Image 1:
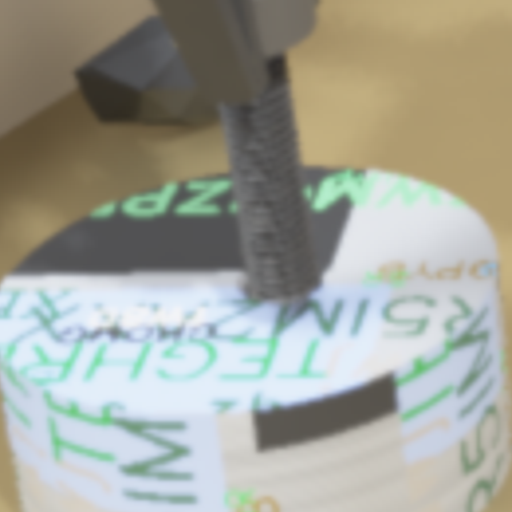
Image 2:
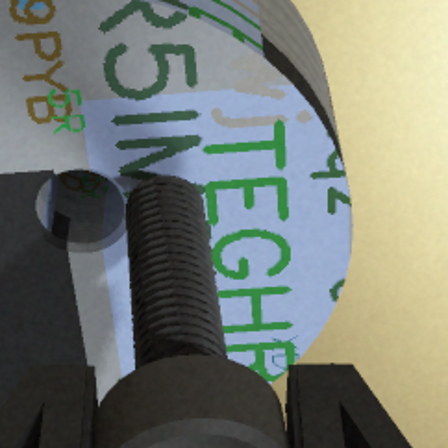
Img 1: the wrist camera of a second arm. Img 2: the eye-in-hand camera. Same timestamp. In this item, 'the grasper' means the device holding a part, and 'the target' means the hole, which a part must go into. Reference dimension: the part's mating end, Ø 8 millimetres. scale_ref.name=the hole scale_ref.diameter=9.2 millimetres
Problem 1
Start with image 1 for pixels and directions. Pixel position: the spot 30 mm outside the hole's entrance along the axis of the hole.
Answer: (252, 36)

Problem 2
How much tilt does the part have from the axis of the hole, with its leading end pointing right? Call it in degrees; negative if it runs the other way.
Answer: 1

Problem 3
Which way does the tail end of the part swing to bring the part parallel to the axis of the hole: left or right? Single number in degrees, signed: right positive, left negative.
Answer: 1

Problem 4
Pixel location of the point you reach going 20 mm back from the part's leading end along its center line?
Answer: (260, 127)

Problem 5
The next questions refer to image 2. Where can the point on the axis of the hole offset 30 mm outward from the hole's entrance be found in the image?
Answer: (57, 407)

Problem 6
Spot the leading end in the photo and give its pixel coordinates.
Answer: (164, 206)

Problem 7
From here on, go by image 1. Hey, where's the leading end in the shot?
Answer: (285, 286)

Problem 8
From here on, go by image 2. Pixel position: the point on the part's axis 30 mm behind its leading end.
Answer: (187, 412)

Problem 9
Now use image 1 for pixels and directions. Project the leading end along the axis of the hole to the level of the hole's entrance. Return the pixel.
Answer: (289, 319)

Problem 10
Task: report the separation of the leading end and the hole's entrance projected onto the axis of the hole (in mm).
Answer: 4 mm

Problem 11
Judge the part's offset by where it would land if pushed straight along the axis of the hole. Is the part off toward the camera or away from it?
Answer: toward

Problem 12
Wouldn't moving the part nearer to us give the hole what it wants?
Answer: No

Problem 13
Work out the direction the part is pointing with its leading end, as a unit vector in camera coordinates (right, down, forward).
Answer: [0.08, 0.91, 0.42]

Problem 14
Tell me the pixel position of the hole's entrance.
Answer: (282, 279)

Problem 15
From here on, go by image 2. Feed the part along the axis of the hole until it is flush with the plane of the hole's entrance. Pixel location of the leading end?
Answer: (164, 184)

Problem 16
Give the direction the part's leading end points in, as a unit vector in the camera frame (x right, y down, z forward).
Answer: [-0.08, -0.60, 0.80]

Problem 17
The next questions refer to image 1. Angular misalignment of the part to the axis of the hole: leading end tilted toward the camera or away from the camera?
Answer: away

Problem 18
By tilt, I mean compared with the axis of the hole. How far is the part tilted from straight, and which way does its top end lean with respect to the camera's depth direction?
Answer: 4 degrees, top end toward the camera

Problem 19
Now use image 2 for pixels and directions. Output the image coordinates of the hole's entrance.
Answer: (80, 211)
